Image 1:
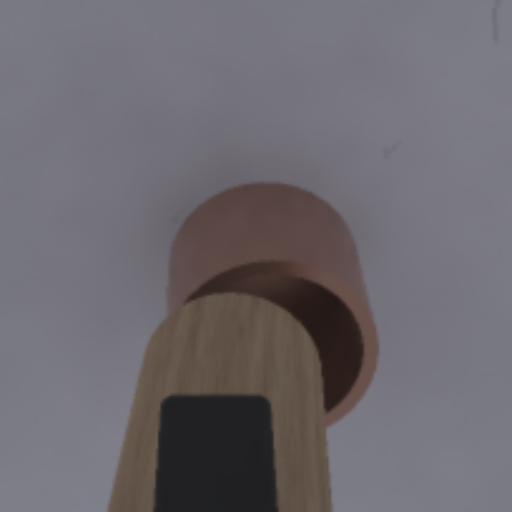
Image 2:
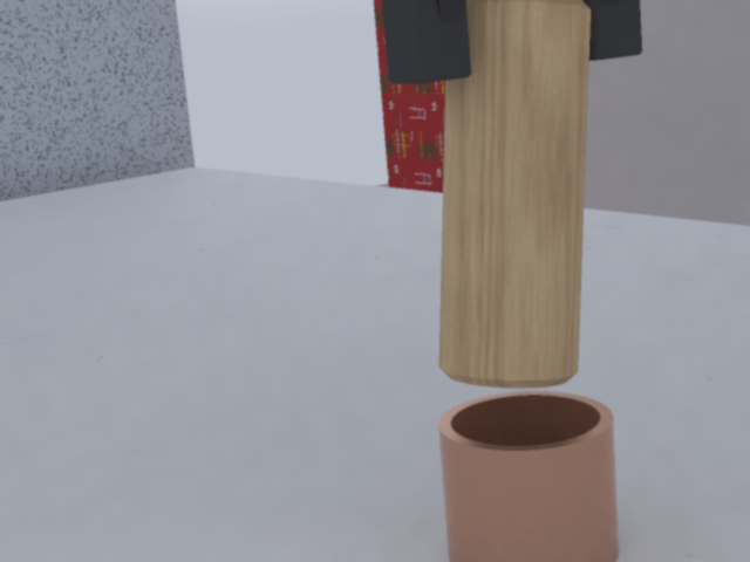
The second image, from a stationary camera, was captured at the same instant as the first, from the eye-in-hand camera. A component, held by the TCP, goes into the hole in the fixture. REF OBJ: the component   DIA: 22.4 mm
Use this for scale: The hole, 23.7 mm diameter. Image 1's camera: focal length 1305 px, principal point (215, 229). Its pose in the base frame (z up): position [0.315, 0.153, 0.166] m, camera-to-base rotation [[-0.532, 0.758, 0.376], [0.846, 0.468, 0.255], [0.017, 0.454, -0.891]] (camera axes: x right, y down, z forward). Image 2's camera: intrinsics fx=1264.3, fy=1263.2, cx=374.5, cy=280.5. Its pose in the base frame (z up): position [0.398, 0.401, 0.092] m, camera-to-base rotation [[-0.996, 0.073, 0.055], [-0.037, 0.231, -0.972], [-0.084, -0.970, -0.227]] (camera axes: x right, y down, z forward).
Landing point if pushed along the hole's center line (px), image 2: (509, 409)
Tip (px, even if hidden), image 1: (231, 372)
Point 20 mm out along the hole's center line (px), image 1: (281, 448)
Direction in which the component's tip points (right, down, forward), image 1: [0.04, -0.31, 0.95]
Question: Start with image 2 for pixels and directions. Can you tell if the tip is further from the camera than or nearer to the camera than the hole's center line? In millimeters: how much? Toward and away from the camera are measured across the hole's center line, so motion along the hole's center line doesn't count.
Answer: 5.0 mm further
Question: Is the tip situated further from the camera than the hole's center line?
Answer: Yes
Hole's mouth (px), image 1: (272, 354)
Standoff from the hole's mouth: 5.5 mm
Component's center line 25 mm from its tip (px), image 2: (512, 223)
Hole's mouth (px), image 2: (525, 419)
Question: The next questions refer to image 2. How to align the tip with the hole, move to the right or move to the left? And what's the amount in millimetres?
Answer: 2.3 mm right
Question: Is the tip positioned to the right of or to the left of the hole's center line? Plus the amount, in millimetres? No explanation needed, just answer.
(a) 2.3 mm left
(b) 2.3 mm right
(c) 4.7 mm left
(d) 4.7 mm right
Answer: a
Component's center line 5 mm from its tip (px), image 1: (230, 389)
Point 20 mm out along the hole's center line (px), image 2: (517, 297)
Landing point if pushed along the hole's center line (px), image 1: (230, 348)
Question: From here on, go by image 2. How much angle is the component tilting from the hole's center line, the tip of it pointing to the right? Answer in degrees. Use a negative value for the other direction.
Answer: -5
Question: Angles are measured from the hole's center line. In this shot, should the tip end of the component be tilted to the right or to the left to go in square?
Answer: It should be tilted to the right.
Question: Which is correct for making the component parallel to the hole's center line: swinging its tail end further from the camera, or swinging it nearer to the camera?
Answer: Nearer
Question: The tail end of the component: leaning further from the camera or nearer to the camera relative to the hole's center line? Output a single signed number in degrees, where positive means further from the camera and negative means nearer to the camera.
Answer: +8
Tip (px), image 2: (507, 377)
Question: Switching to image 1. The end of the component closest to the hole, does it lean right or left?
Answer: It leans right.
